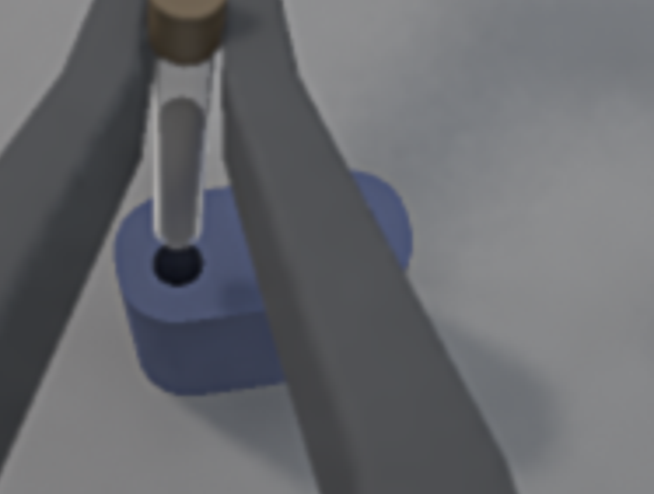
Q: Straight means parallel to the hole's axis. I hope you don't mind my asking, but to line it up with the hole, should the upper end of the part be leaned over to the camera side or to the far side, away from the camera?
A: Far side
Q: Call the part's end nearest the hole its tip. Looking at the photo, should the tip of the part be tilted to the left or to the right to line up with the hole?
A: To the right.
